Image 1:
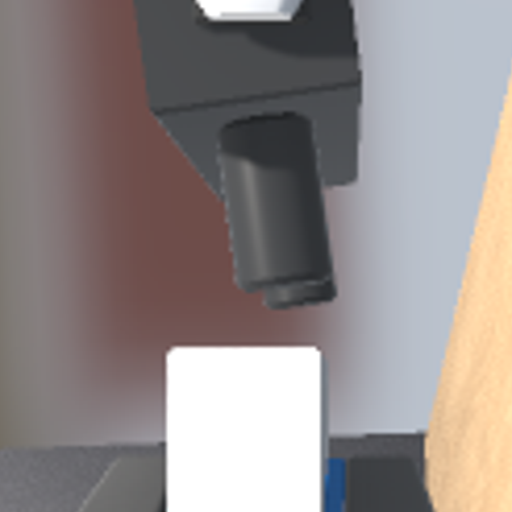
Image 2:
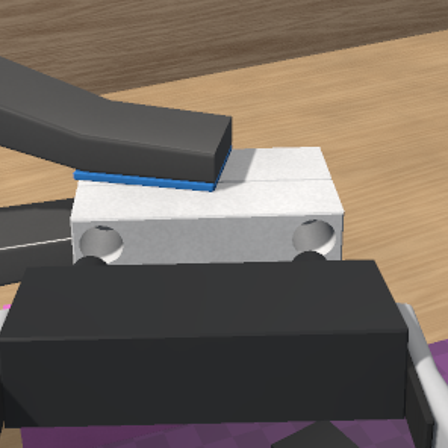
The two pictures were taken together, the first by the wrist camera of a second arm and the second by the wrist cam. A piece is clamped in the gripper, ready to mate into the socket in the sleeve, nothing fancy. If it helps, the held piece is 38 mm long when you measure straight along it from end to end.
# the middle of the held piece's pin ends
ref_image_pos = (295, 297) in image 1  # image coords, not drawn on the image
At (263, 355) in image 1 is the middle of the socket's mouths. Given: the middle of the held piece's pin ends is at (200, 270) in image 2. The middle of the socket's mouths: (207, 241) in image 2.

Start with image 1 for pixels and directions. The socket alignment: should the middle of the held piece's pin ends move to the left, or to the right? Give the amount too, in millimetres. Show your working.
Leading end at (295, 297), socket at (263, 355)
Gap along the axis ≈ 5.3 mm
Pushed straight in, it lands at (295, 355)
Its miss has a component of 31.8 px to the right
Scale that way ≈ 10.79 px/mm
Offset = 31.8 / 10.79 = 2.9 mm
Answer: Left, 2.9 mm
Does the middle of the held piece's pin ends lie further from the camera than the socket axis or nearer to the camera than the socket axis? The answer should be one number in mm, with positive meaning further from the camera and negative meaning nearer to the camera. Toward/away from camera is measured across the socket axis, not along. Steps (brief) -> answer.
Image 1: leading end at (295, 297), socket at (263, 355)
Image 2: leading end at (200, 270), socket at (207, 241)
Let g be the gap along the axis, d the offset away from image 1's camera, and s the offset to the right in image 1
s ≈ 3.0 mm
In image 1 it looks 5.4 mm out along the axis: 1.0 g - 0.02 d = 5.4
In image 2 it looks -1.9 mm across the axis (right is positive): 1.0 d - 0.01 s = -1.9
Solving: g = 5.4 mm, d = -1.9 mm
Answer: -1.9
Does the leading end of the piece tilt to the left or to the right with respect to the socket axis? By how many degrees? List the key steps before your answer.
Leading end at (295, 297)
20 mm back along its center line: (265, 80)
If it were straight, that would be at (295, 78)
The difference has a component of 30.0 px to the left
At about 10.99 px/mm, that's 30.0 / 10.99 = 2.7 mm
Its tail end leans asin(2.7 / 20) = 8° that way, so its leading end points to the right
Answer: Right, 8 degrees
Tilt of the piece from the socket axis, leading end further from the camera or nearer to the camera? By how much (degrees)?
0 degrees
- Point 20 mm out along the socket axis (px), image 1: (263, 140)
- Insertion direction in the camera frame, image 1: [0.00, 1.00, 0.07]
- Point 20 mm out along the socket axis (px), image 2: (212, 301)
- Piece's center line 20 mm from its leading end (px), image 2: (202, 321)
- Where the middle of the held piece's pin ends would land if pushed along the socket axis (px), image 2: (199, 255)
